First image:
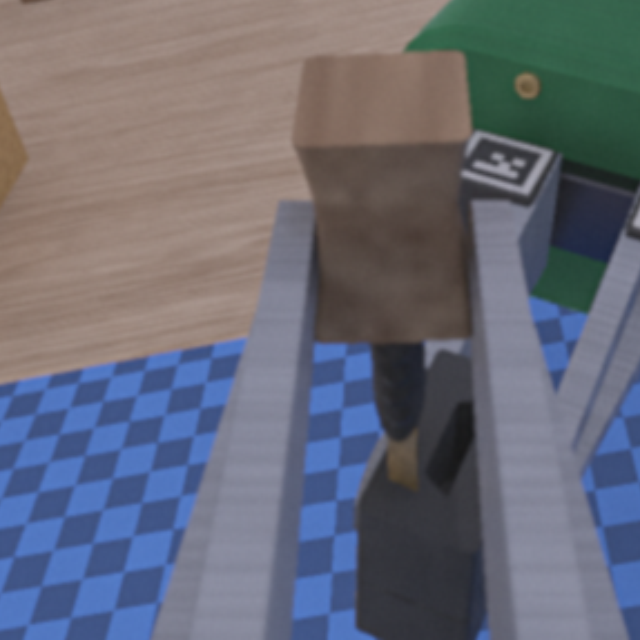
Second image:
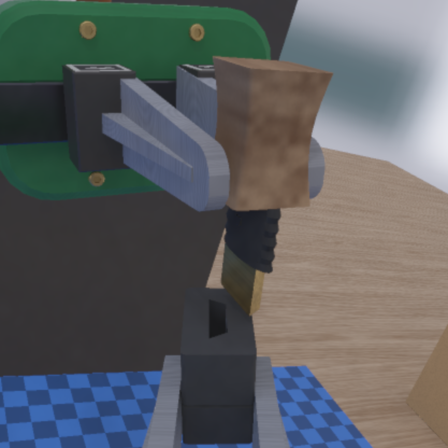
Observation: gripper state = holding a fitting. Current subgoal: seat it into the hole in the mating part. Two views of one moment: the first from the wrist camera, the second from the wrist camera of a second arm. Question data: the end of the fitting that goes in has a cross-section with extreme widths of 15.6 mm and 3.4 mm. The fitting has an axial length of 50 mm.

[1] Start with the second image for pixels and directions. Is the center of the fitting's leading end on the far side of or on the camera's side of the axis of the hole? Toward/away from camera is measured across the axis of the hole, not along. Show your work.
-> The second image: tip at [240, 298], hole at [217, 317]
The first image: tip at [403, 442], hole at [455, 441]
Let g be the gap along the axis, d the offset away from the second image's camera, and s the offset to the right in the second image
s ≈ 5.0 mm
In the second image it looks 4.3 mm out along the axis: 0.86 g + 0.52 d - 0.01 s = 4.3
In the first image it looks -0.8 mm out along the axis: 0.65 g - 0.72 d + 0.25 s = -0.8
Solving: g = 2.2 mm, d = 4.8 mm
=> far side

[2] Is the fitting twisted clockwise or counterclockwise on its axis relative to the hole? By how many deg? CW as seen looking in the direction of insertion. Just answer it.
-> counterclockwise, 23 degrees

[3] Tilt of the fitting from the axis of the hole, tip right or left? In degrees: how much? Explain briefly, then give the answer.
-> Tip at [240, 298]
50 mm back along its center line: [271, 64]
If it were straight, that would be at [248, 63]
The difference has a component of 22.6 px right
At about 5.37 px/mm, that's 22.6 / 5.37 = 4.2 mm
Its tail end leans asin(4.2 / 50) = 5° that way, so its tip points left
=> left, 5 degrees

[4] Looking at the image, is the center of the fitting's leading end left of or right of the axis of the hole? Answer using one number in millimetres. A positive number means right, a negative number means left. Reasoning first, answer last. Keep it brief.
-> Tip at [240, 298], hole at [217, 317]
Gap along the axis ≈ 2.2 mm
Pushed straight in, it lands at [240, 307]
Its miss has a component of 22.6 px right
Scale that way ≈ 4.47 px/mm
Offset = 22.6 / 4.47 = 5.1 mm
=> 5.1
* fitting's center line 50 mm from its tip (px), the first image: [382, 96]
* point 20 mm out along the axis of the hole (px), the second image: [218, 233]
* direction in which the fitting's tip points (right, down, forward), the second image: [-0.10, 0.90, 0.42]
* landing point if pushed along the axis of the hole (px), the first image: [403, 454]

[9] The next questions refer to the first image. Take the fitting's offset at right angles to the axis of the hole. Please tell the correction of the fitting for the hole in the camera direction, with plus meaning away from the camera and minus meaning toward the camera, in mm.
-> +2.7 mm
